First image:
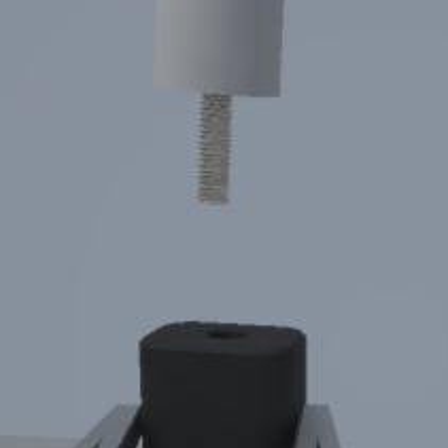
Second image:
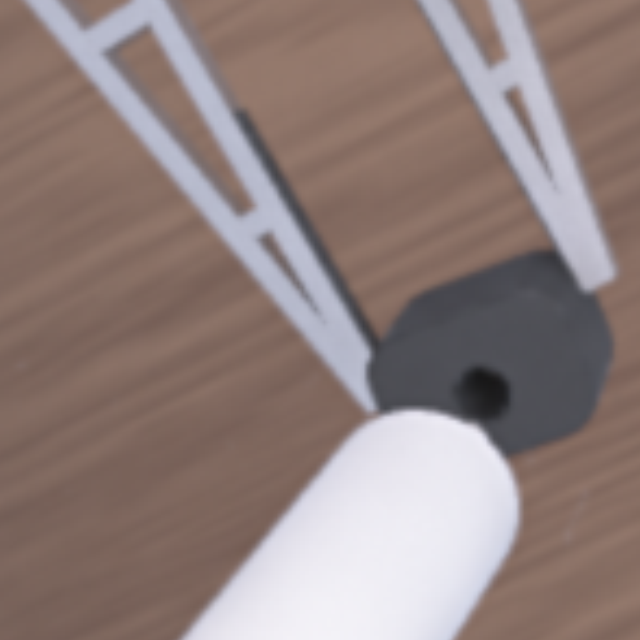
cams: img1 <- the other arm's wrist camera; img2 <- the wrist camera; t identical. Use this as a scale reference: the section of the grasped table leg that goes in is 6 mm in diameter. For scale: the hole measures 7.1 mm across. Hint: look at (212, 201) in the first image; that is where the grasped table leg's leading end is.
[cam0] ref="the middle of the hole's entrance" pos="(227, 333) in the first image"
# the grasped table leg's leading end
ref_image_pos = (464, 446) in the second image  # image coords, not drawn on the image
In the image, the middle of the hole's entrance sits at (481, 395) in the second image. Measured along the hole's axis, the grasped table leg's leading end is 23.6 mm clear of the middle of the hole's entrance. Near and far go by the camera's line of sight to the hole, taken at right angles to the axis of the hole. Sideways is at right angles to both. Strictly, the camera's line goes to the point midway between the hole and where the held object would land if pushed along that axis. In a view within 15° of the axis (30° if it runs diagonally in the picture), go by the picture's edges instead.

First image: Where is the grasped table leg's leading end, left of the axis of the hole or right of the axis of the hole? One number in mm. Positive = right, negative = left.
-2

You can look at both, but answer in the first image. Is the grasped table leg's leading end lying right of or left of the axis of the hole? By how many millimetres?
Left, 2 mm

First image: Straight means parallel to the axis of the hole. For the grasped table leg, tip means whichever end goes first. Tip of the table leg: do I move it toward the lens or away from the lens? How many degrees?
Toward the lens, 3°

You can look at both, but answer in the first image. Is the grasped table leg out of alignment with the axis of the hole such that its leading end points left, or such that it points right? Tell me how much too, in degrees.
Left, 3°

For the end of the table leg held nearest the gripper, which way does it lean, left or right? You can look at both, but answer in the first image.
right
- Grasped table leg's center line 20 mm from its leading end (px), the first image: (217, 83)
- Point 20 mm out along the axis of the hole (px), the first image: (226, 222)
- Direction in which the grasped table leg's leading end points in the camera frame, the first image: [-0.09, 0.96, 0.27]
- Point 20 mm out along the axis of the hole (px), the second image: (455, 448)
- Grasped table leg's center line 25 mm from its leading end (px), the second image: (407, 524)
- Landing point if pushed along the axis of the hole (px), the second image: (495, 384)
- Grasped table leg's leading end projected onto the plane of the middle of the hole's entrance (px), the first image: (214, 334)

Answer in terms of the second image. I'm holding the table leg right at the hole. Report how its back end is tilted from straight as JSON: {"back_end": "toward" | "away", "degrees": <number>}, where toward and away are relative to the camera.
{"back_end": "away", "degrees": 2}

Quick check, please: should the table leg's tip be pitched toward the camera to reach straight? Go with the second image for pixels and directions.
No
